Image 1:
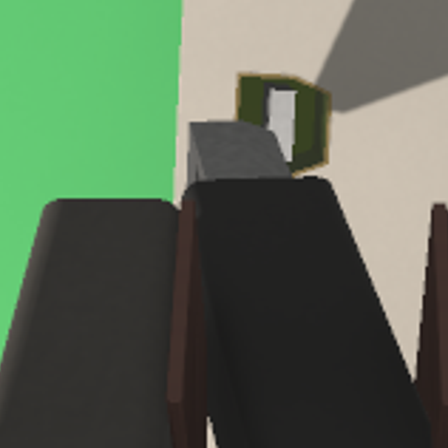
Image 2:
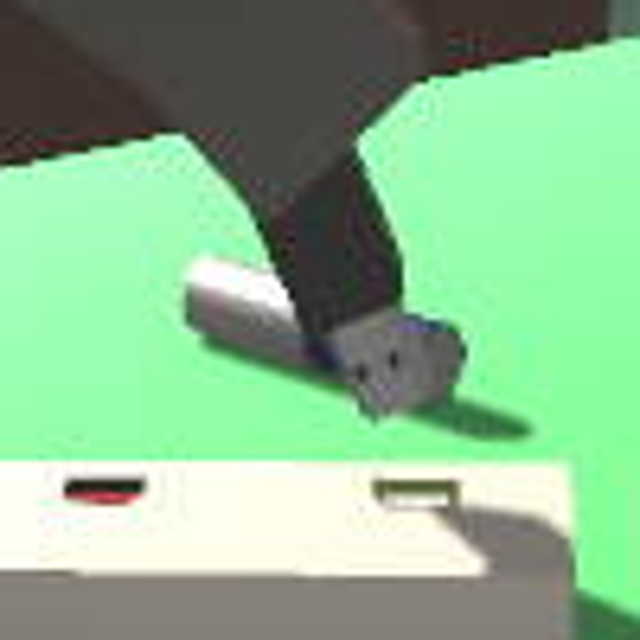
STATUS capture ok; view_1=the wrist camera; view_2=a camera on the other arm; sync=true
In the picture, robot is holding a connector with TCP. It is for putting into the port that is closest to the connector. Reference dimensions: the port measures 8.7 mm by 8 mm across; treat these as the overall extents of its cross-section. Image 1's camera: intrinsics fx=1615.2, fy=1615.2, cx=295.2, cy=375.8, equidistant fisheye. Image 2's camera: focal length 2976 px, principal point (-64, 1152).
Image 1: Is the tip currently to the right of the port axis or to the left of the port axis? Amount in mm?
Left, 5 mm
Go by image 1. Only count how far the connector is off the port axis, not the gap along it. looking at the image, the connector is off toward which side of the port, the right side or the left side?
the left side
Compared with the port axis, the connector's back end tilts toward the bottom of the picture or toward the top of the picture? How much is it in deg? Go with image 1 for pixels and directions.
Down, 23°
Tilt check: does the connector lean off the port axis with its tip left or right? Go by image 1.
Left
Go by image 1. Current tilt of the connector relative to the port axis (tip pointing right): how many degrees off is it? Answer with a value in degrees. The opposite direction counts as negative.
-7
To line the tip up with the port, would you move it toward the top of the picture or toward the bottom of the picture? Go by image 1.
Up
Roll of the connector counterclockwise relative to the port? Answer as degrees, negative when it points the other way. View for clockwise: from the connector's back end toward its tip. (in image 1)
+2
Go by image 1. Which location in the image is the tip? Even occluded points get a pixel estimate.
(229, 160)
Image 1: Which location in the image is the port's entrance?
(282, 126)
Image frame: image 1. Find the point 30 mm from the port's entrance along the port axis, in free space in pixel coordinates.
(312, 162)
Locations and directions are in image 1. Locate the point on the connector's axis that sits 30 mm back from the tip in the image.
(297, 372)
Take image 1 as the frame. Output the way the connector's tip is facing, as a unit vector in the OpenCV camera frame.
[-0.19, -0.60, 0.78]
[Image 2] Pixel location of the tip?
(397, 398)
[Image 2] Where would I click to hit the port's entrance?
(416, 493)
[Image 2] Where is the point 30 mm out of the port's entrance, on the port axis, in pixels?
(427, 201)
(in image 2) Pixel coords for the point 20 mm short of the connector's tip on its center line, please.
(325, 229)
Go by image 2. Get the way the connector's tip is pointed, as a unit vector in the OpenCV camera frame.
[0.45, 0.72, 0.54]
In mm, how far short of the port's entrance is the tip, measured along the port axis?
8 mm
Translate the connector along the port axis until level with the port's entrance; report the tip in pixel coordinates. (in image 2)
(394, 476)
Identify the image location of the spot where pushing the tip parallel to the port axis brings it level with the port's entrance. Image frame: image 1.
(225, 150)
